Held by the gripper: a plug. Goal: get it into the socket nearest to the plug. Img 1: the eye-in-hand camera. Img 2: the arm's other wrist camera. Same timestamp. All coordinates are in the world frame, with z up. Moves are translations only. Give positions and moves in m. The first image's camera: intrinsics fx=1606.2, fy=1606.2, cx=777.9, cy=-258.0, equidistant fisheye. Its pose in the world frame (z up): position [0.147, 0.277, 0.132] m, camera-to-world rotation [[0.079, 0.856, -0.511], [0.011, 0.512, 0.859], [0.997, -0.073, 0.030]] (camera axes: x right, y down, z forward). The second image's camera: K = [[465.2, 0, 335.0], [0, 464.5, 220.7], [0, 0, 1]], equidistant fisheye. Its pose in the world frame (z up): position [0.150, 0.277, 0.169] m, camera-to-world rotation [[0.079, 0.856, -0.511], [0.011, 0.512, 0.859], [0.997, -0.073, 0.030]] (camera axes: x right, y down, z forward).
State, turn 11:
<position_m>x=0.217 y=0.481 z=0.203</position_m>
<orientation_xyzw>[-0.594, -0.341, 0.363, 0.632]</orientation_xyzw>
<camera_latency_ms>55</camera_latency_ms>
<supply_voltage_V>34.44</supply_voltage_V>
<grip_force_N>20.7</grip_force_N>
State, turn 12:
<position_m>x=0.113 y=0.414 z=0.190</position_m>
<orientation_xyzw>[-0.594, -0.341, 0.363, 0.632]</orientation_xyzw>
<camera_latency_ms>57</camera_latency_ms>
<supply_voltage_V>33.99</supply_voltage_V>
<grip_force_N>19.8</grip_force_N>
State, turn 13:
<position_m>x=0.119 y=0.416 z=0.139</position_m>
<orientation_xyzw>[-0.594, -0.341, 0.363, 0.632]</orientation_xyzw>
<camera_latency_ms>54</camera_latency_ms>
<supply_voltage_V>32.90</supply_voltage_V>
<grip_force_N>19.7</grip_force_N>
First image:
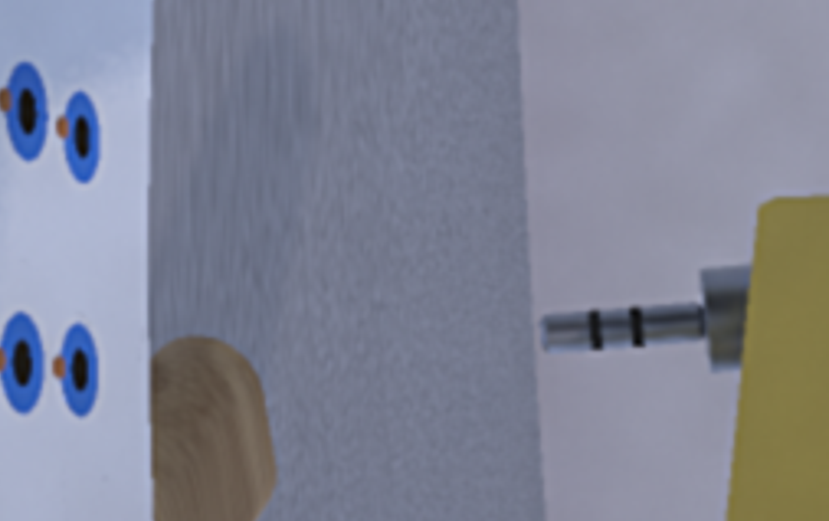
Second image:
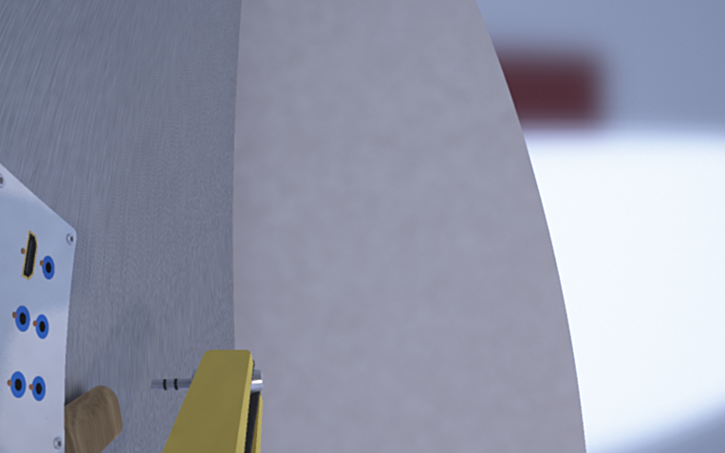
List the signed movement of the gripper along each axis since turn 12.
x=0.006 y=0.002 z=-0.051
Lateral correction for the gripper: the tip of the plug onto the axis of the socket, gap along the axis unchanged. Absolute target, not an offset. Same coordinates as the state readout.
x=0.122 y=0.414 z=0.139
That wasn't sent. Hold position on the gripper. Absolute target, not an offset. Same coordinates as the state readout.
x=0.119 y=0.416 z=0.139
